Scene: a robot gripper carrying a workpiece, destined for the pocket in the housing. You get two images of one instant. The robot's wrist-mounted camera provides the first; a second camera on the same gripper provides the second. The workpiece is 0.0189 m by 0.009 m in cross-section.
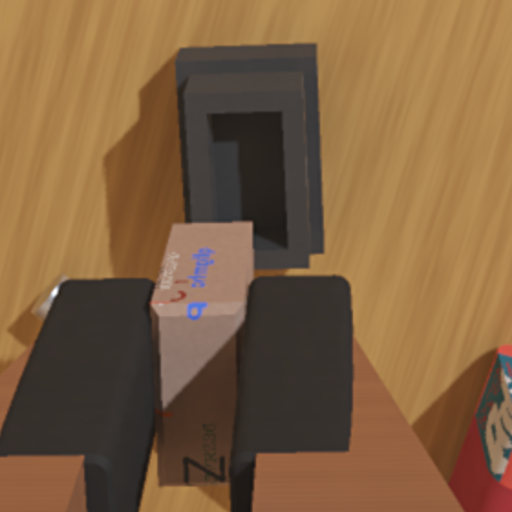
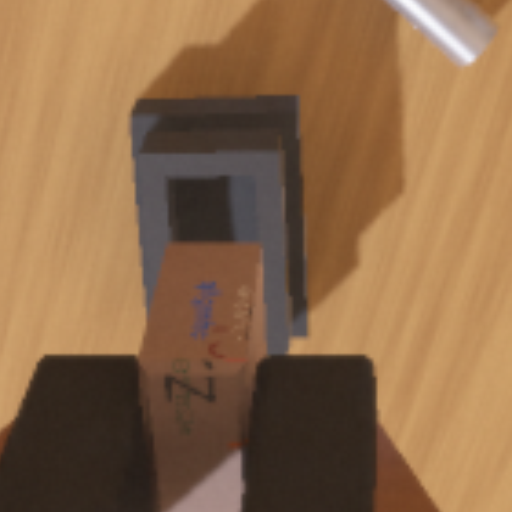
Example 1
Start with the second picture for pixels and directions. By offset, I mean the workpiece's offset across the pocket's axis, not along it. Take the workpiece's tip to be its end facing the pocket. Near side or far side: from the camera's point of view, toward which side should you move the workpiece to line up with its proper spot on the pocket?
Far side
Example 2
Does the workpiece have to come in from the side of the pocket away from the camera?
No
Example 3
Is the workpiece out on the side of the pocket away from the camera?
No
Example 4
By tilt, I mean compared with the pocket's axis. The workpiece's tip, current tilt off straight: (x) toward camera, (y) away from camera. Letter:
x
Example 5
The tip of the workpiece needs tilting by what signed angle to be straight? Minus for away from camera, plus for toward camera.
-5°
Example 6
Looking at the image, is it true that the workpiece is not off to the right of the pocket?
No
